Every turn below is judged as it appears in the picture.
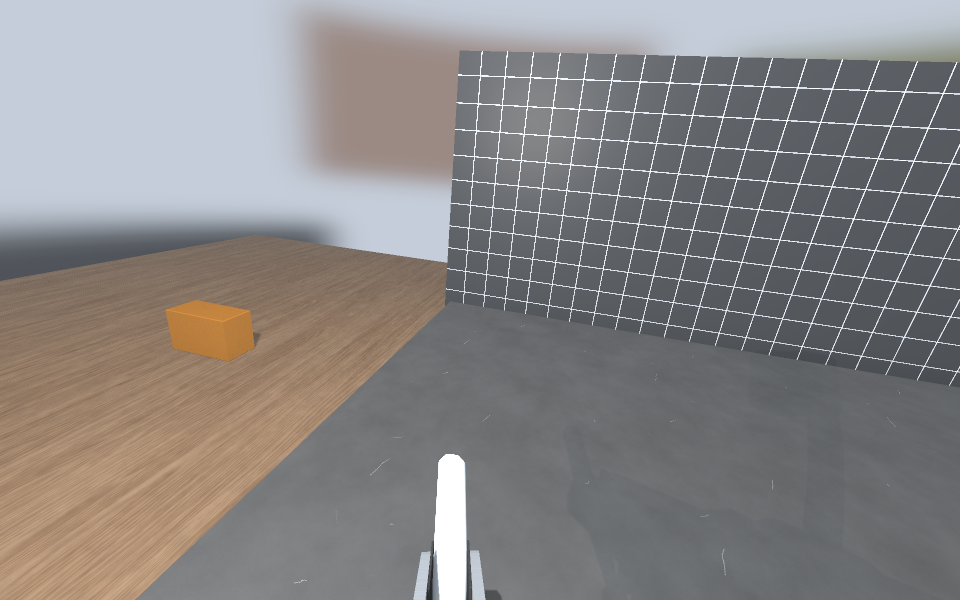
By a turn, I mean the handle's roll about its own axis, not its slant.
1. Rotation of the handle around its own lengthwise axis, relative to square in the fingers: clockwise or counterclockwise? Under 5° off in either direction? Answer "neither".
clockwise
